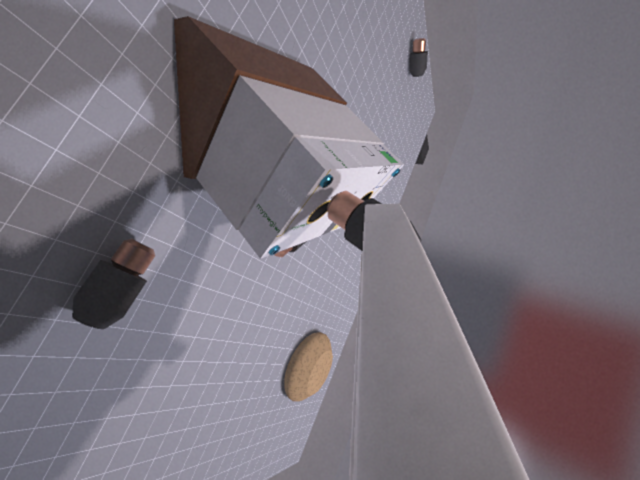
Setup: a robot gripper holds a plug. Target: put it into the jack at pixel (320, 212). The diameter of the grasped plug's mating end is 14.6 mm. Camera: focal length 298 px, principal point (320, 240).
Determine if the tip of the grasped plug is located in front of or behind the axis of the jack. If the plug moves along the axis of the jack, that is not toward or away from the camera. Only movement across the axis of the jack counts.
in front
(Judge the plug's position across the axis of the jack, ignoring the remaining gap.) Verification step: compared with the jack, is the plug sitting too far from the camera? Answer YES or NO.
NO
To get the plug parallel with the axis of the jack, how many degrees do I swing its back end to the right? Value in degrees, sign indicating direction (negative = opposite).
-13
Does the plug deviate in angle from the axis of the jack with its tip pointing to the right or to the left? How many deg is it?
13° left
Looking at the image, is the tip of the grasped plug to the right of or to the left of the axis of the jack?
right
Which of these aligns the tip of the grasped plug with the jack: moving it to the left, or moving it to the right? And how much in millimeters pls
8.0 mm left
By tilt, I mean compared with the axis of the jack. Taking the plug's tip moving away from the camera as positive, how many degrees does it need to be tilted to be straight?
-11°
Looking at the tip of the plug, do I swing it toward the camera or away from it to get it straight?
Toward
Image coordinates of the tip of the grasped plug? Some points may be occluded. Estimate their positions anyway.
(335, 203)
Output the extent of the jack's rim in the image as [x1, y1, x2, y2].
[308, 201, 331, 222]
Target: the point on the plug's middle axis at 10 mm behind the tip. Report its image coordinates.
(352, 214)
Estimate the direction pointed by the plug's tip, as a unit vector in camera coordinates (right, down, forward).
[-0.73, -0.55, 0.41]
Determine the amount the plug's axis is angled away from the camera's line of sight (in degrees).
64
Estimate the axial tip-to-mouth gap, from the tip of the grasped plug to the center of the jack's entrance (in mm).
6.0
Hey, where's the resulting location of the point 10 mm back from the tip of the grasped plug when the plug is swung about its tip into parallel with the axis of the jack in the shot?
(349, 219)
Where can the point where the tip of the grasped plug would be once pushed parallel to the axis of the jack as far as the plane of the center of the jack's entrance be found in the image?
(326, 193)
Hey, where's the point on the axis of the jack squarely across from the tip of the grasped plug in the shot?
(327, 221)
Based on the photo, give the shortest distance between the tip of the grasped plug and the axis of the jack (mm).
17.0
